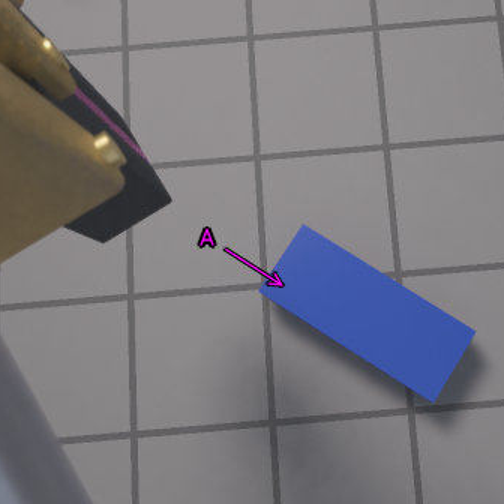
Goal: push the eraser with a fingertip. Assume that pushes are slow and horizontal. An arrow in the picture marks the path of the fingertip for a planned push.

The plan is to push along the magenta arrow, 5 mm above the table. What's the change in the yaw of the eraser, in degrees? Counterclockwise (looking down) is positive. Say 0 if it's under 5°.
0
